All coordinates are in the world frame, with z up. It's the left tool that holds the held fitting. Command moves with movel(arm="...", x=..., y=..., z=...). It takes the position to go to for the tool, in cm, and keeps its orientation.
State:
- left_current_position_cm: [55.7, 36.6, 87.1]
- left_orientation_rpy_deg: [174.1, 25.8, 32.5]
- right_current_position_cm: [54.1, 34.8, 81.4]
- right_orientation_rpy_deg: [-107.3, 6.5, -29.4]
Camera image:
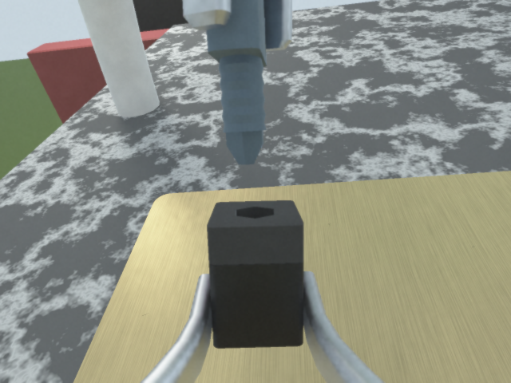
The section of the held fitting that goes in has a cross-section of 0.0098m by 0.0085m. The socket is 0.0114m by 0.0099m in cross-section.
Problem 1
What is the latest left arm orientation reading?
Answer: [174.1, 25.8, 32.5]
